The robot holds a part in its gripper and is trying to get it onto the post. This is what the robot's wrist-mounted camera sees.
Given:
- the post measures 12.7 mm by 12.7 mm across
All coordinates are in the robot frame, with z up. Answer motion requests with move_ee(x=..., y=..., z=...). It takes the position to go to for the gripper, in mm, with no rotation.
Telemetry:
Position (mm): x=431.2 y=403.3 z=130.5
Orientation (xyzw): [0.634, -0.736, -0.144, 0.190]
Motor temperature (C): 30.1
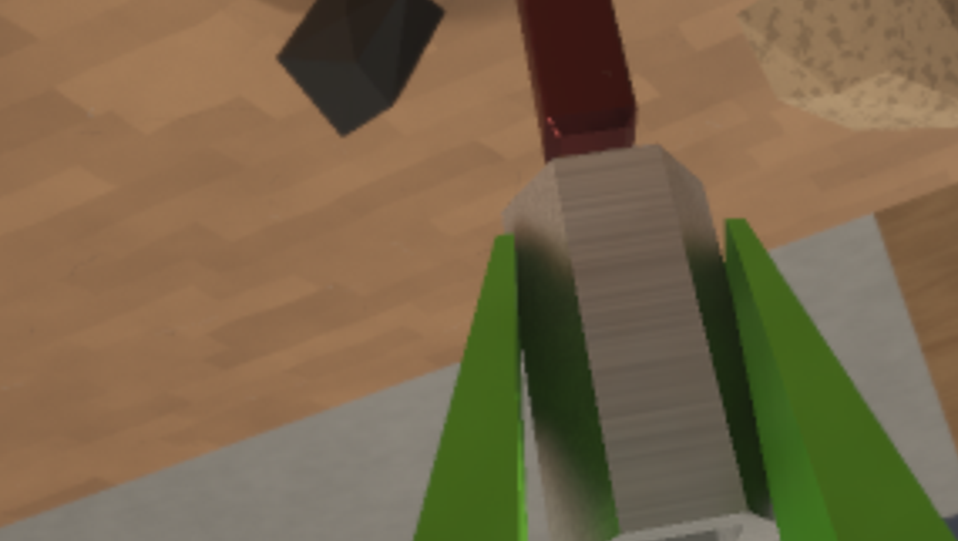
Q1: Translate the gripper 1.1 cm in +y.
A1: move_ee(x=431.2, y=414.3, z=130.5)
